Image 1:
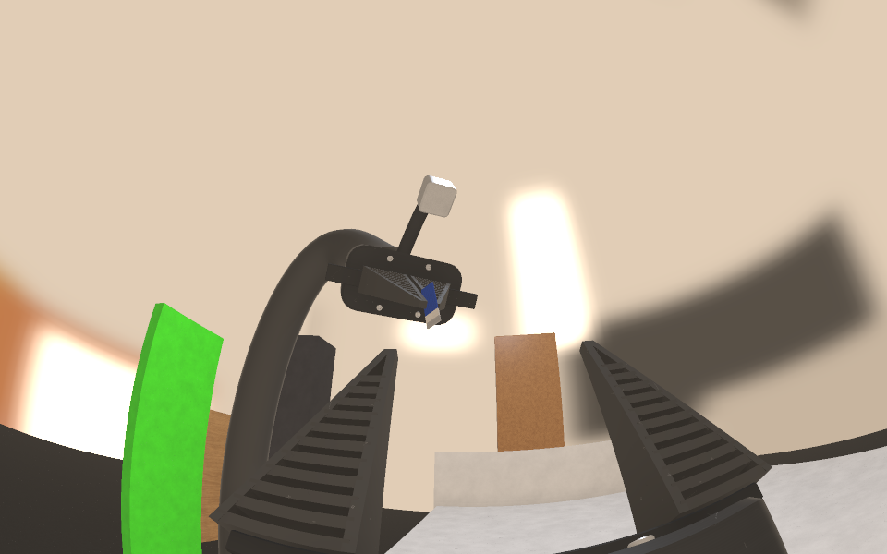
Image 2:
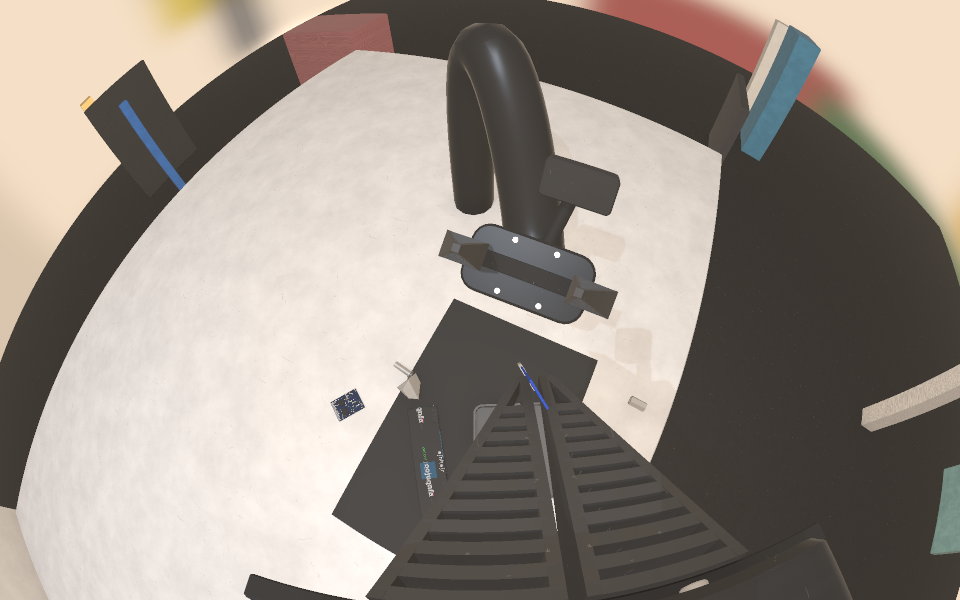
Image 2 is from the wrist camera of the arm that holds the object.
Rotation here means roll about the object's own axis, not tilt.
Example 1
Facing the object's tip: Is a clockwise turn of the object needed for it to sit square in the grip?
No
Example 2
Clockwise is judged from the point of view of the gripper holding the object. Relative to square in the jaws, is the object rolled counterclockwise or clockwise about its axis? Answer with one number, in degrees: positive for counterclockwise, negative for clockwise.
30
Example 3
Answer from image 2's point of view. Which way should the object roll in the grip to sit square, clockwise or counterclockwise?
Clockwise
